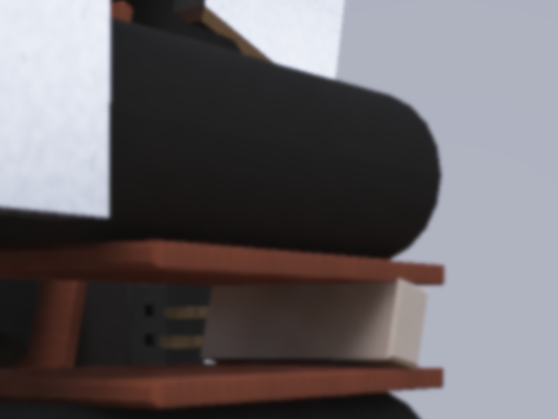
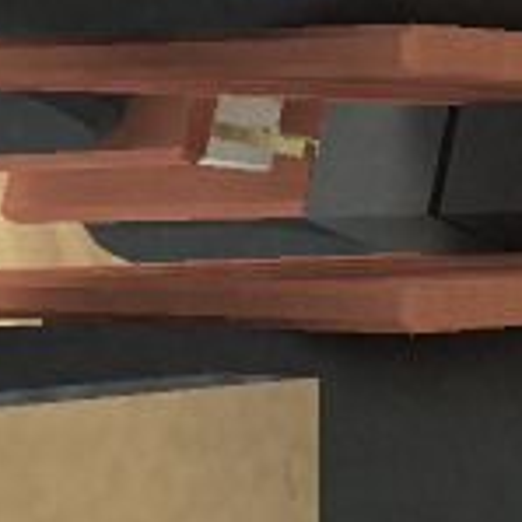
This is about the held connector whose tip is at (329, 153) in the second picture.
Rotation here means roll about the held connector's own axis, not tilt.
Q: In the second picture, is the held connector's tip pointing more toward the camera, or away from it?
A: toward

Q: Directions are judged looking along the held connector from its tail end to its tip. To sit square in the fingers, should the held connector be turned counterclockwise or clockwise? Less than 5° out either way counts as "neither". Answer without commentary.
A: counterclockwise

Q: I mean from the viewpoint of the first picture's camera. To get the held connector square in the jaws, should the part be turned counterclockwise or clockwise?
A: counterclockwise

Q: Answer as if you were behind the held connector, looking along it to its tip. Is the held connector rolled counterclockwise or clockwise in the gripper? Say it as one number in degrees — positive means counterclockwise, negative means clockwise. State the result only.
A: -13

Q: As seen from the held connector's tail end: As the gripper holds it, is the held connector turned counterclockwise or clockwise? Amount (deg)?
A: clockwise, 13°

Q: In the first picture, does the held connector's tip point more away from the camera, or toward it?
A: away
